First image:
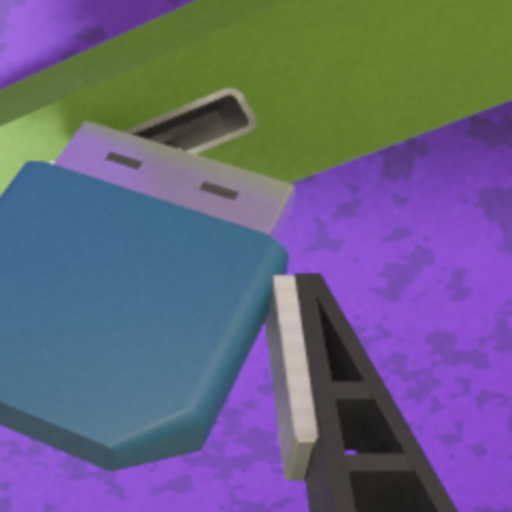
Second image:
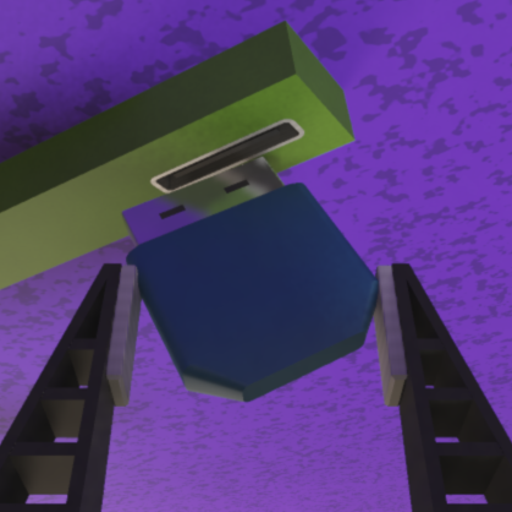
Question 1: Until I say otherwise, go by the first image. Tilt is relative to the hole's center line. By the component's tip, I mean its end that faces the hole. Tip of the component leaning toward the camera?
Yes

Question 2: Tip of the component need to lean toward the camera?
No

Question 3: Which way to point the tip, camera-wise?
Away from the camera.

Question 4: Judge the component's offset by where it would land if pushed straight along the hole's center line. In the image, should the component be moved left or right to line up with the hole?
Left

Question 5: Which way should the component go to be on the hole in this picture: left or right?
left

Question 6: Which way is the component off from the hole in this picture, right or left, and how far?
Right, 5.7 mm

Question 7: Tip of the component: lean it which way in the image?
Left

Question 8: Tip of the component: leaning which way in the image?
Right

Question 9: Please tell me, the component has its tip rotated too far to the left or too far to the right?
Too far to the right.

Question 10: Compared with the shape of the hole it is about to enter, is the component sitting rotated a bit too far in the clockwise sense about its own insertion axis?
Yes

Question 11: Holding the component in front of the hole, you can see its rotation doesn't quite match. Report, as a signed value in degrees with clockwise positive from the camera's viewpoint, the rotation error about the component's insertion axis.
+31 degrees

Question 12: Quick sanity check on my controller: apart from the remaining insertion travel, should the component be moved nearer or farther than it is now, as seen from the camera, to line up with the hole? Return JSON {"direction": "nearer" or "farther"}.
{"direction": "farther"}

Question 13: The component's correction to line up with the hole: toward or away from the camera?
Away
